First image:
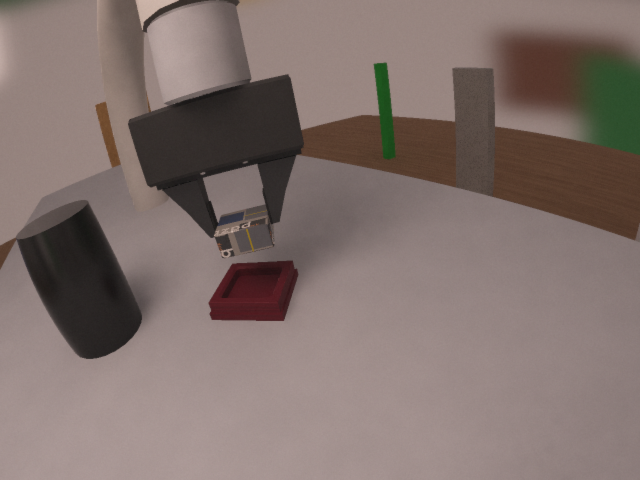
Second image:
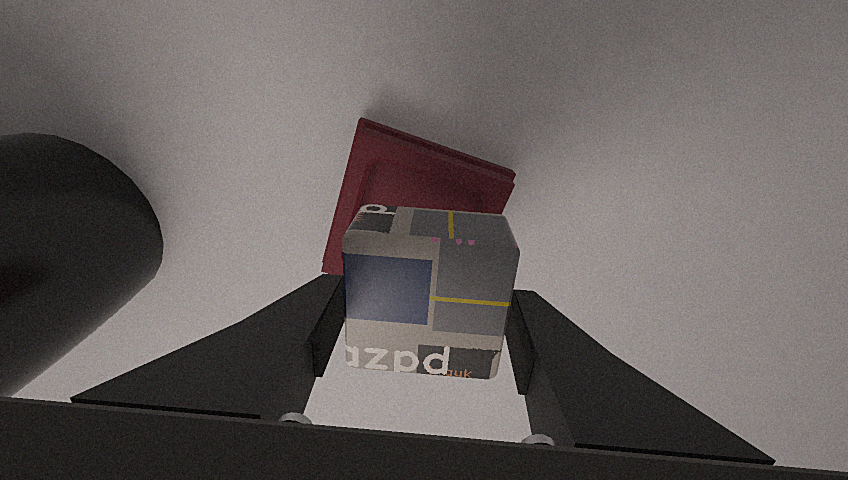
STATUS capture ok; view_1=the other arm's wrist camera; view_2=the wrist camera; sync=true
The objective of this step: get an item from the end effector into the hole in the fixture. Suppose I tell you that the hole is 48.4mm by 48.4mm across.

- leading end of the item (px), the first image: [249, 241]
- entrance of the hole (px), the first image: [252, 280]
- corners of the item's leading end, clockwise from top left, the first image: [228, 236], [273, 225], [273, 247], [222, 258]
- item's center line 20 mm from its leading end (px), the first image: [243, 220]
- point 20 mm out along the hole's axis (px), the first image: [246, 262]
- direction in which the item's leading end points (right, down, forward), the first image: [0.18, 0.87, 0.45]
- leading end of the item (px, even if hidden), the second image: [428, 273]
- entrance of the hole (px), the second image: [412, 231]
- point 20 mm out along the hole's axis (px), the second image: [410, 252]
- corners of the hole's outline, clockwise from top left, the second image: [372, 158], [487, 197], [446, 292], [343, 261]
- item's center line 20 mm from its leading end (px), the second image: [425, 308]
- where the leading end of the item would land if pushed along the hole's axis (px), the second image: [428, 226]
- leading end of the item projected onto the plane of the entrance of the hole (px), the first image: [259, 277]
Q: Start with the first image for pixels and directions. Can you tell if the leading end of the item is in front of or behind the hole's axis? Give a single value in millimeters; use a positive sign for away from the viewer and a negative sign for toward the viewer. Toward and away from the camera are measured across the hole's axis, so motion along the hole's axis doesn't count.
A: 1.4
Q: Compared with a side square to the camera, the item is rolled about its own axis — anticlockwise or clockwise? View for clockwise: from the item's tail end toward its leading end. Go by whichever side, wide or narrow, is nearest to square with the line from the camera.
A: clockwise
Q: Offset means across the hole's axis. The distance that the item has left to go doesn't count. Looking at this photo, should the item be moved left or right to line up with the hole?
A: It should be moved left.
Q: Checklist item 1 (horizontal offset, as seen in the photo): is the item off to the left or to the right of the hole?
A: Right
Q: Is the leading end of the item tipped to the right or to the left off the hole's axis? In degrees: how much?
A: right, 2°
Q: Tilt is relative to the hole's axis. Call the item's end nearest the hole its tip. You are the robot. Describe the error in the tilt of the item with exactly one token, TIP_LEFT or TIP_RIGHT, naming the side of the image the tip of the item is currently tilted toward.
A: TIP_RIGHT
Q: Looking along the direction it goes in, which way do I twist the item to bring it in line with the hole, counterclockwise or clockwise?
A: Twist it 15° clockwise.
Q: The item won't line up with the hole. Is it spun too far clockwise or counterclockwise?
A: It's spun 15° too far counterclockwise.
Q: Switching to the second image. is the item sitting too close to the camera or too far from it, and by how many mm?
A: too close to the camera, 2.5 mm
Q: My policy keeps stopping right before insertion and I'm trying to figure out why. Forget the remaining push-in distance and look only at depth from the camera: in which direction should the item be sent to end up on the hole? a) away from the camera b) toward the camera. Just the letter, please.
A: a
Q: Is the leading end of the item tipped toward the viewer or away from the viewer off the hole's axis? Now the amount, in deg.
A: away, 1°
